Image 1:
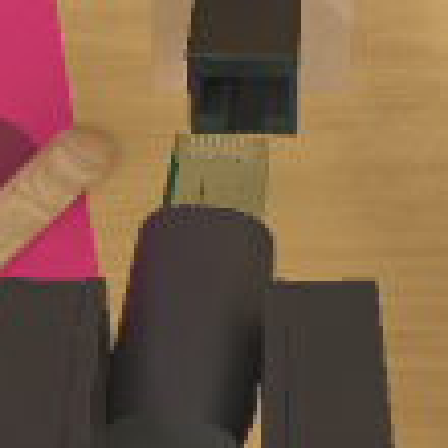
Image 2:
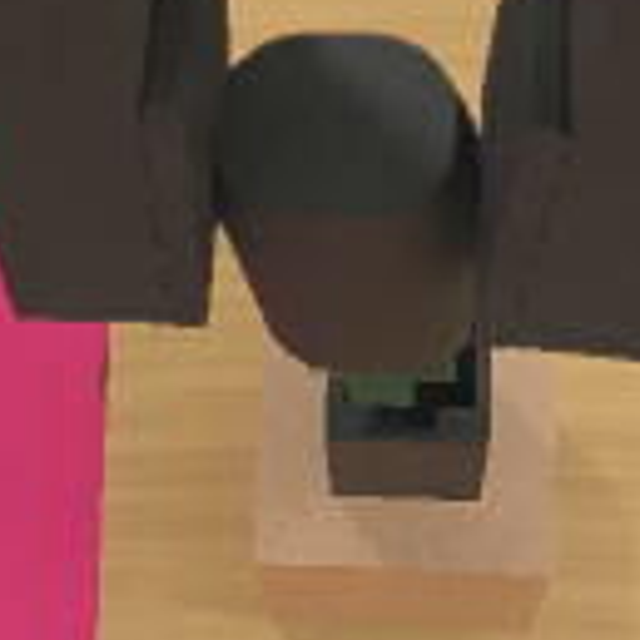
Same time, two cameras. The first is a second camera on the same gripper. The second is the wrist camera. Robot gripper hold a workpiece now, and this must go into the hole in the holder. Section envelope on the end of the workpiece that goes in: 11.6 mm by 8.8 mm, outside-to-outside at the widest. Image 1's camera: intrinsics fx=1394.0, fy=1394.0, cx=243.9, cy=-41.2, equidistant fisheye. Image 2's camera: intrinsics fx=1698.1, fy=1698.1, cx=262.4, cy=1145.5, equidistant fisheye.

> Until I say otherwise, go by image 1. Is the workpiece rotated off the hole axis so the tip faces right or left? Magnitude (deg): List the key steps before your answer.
Tip at x=223, y=153
30 mm back along its center line: x=190, y=345
If it were straight, that would be at x=205, y=334
The difference has a component of 14.2 px left
At about 9.06 px/mm, that's 14.2 / 9.06 = 1.6 mm
Its rear end leans asin(1.6 / 30) = 3° that way, so its tip points right
Answer: right, 3°

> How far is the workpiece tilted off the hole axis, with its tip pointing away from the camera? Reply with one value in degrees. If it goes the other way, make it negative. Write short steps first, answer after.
If it were straight, the workpiece would be seen about 42° from end-on
It's seen about 47° from end-on
Its rear end leans 47 - 42 = 5° away from the camera, so its tip points toward the camera
Answer: -5
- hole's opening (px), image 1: x=242, y=97
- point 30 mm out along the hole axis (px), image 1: x=228, y=264
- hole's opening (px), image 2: x=409, y=369
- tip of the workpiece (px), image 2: x=385, y=343
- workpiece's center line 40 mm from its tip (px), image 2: x=340, y=147
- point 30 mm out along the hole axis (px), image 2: x=412, y=225
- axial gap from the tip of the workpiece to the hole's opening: 9.5 mm
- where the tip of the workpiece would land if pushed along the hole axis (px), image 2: x=386, y=382
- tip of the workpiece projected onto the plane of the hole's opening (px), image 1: x=228, y=104

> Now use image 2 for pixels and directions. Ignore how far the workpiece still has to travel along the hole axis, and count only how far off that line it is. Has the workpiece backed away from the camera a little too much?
No

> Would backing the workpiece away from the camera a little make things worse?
No
